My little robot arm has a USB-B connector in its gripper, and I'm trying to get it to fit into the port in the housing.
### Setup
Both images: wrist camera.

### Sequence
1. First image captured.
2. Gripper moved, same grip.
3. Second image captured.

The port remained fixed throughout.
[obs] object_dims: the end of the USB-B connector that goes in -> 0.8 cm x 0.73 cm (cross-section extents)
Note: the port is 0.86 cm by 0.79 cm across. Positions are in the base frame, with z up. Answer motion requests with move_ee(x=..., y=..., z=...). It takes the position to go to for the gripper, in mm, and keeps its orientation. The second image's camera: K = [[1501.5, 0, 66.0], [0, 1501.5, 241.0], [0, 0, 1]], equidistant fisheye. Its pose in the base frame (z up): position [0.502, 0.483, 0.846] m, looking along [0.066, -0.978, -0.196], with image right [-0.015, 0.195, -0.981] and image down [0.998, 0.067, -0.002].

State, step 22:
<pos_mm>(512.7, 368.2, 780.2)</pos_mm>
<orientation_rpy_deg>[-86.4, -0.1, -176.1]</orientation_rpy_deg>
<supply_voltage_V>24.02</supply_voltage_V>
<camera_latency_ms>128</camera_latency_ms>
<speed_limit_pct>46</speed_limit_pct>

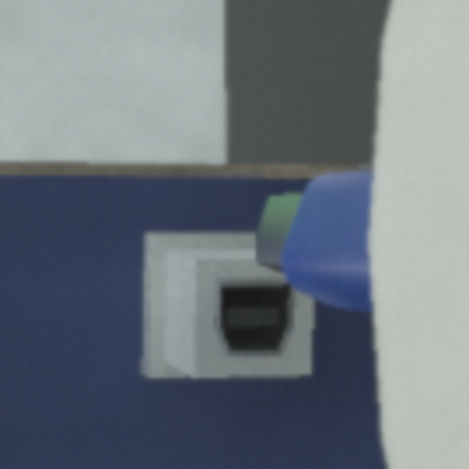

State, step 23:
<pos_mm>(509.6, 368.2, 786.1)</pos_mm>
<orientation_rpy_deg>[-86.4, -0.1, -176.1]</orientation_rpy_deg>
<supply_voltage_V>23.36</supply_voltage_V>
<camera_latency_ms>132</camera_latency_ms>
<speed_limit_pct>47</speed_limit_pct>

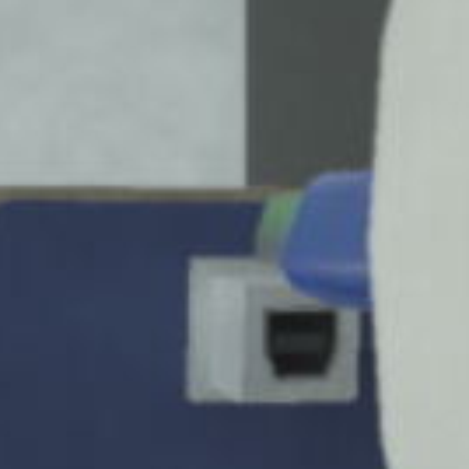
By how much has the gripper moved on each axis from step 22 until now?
(-3.1, 0.0, 5.9)
